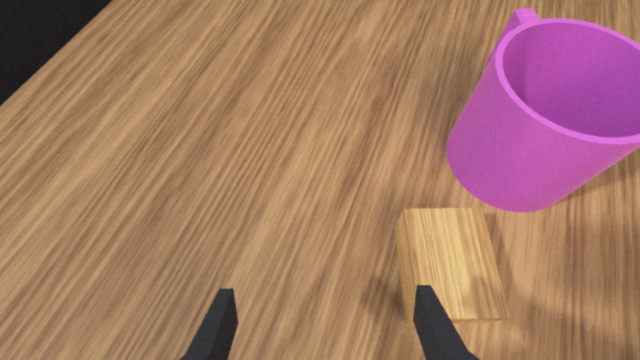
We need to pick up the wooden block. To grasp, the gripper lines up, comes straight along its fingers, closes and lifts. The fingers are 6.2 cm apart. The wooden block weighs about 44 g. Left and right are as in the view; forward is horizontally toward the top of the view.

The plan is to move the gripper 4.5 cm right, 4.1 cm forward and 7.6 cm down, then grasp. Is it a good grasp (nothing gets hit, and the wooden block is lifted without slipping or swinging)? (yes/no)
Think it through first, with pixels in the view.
Open fingertips: [348, 250] and [450, 248]
Their height above the table: 0.5 cm
Way in: a finger hits the wooden block at [493, 315].
Answer: no

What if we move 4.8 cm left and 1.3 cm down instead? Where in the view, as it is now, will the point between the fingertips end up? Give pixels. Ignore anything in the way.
[199, 309]

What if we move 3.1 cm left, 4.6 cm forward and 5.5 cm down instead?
[269, 230]
